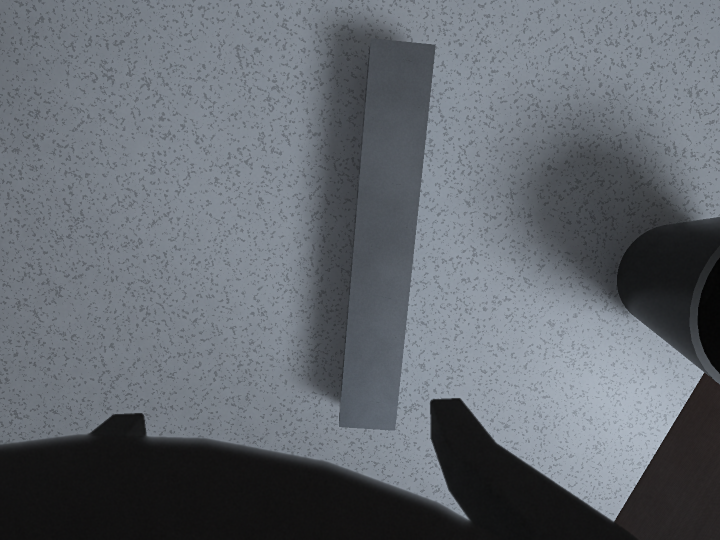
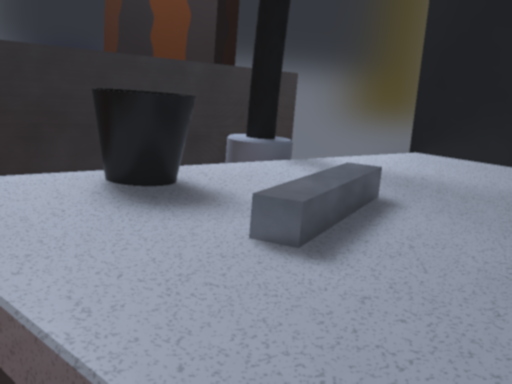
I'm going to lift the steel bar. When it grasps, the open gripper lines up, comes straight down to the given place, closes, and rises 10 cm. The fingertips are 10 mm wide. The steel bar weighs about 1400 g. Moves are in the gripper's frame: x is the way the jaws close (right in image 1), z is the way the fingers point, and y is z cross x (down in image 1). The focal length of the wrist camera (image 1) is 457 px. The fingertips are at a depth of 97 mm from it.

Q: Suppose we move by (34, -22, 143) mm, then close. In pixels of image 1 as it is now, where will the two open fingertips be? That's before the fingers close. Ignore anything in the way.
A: (329, 245) and (446, 240)

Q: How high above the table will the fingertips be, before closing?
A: 30 mm

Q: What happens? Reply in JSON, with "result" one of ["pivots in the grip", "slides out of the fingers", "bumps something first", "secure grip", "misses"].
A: {"result": "misses"}

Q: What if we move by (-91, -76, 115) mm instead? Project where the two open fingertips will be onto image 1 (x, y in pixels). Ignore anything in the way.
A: (27, 139) and (168, 134)

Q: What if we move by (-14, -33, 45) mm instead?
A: (151, 251) and (355, 243)

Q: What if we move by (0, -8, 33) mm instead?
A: (193, 345) and (407, 336)
